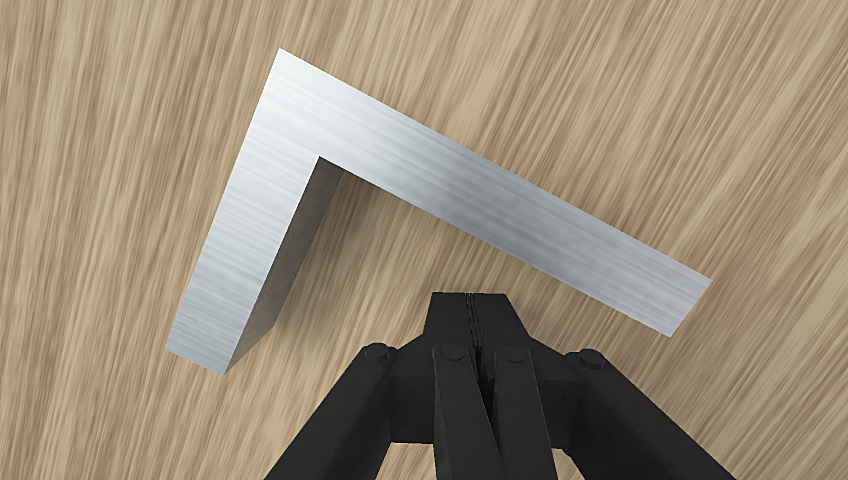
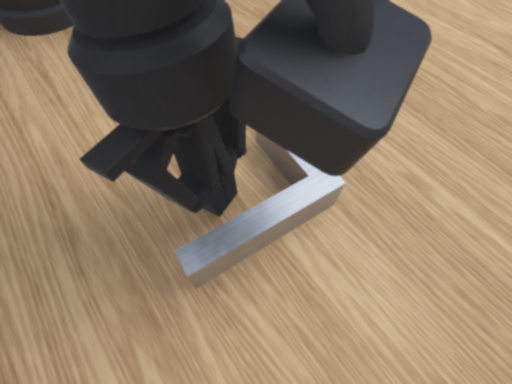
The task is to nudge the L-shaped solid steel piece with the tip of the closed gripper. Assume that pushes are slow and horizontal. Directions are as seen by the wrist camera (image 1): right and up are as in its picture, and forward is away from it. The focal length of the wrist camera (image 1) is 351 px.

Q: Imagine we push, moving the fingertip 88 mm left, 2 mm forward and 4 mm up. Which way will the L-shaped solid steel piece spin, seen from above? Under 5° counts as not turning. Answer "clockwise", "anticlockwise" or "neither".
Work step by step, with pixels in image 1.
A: The push goes from [467, 319] to [167, 304].
In image 1, it goes mostly left.
The center of mass is at [399, 214].
The push's line passes below the center of mass.
Pushing left, below the center of mass, turns it clockwise.
Answer: clockwise
